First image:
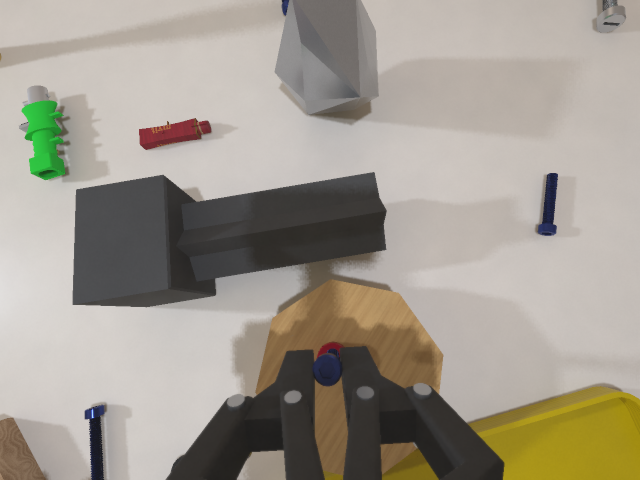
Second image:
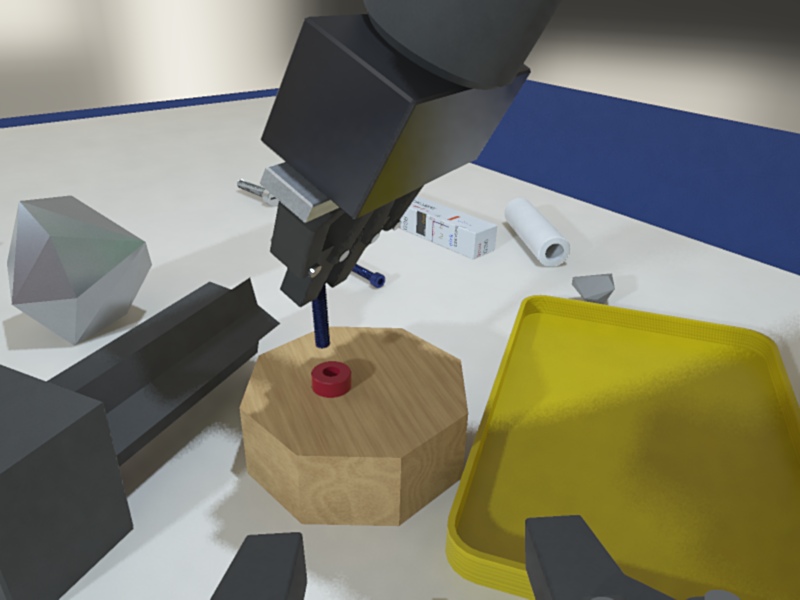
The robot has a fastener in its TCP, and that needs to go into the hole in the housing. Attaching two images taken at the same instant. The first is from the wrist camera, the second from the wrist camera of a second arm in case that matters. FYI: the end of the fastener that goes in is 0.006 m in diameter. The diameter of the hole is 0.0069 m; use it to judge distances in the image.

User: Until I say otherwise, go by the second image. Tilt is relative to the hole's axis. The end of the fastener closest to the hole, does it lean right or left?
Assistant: It leans right.
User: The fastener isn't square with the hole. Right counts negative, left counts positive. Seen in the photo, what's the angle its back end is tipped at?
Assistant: 2.0°
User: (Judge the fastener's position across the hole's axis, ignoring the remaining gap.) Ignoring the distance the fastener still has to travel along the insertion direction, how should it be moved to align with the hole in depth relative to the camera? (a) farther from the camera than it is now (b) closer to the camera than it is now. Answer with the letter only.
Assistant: b
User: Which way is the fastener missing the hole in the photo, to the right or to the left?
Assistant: It's missing it to the left.
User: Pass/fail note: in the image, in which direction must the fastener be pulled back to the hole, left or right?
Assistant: Right
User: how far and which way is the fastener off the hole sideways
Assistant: 2.8 mm left
